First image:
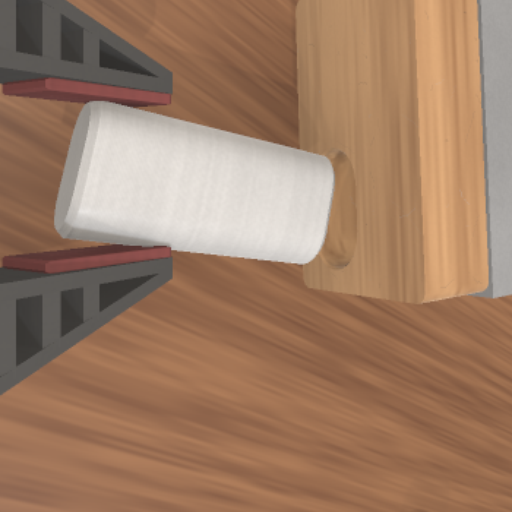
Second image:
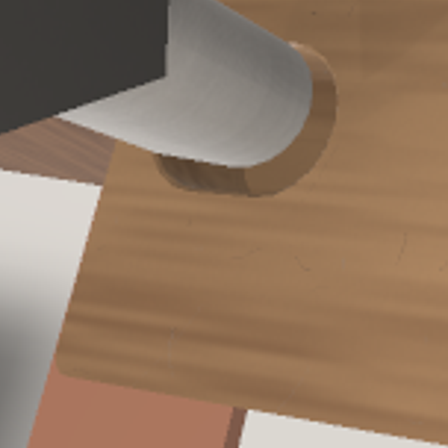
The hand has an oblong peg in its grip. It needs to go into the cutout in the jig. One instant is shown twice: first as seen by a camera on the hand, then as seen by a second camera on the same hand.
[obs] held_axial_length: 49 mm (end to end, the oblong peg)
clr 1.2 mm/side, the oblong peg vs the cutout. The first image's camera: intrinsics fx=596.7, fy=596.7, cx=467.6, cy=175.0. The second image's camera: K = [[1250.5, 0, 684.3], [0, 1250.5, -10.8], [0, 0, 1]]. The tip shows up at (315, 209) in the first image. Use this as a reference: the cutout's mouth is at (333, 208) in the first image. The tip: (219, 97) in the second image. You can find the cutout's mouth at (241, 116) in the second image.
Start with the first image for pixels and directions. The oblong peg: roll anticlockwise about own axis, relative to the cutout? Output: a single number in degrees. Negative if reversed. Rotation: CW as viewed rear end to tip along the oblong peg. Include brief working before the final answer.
Across its tip, its midline runs from (306, 258) to (324, 161)
Matched to the cutout, that would run from (308, 258) to (322, 162)
So it's rolled about 3° clockwise
Final answer: -3

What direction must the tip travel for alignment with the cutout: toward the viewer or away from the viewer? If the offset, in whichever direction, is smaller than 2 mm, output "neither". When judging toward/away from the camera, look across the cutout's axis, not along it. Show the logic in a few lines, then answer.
The first image: tip at (315, 209), cutout at (333, 208)
The second image: tip at (219, 97), cutout at (241, 116)
Let g be the gap along the axis, d the offset away from the first image's camera, and s the offset downward in the first image
s ≈ 0.0 mm
In the first image it looks 4.2 mm out along the axis: 0.85 g + 0.52 d = 4.2
In the second image it looks -1.3 mm across the axis (down is positive): -0.98 d + 0.22 s = -1.3
Solving: g = 4.1 mm, d = 1.3 mm
Final answer: neither

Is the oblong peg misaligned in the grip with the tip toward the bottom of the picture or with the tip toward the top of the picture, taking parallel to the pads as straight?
Down

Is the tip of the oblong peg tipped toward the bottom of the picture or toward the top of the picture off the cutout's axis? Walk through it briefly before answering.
Tip at (315, 209)
30 mm back along its center line: (184, 186)
If it were straight, that would be at (181, 215)
The difference has a component of 29.6 px toward the top of the picture
At about 4.98 px/mm, that's 29.6 / 4.98 = 5.9 mm
Its rear end leans asin(5.9 / 30) = 11° that way, so its tip points toward the bottom of the picture
Final answer: Down
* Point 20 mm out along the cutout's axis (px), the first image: (252, 212)
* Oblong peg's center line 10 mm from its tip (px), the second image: (171, 74)
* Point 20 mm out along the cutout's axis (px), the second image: (113, 70)
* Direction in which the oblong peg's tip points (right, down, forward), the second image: [0.21, 0.34, 0.92]
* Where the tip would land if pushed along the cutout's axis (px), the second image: (243, 106)
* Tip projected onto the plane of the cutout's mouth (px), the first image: (330, 209)
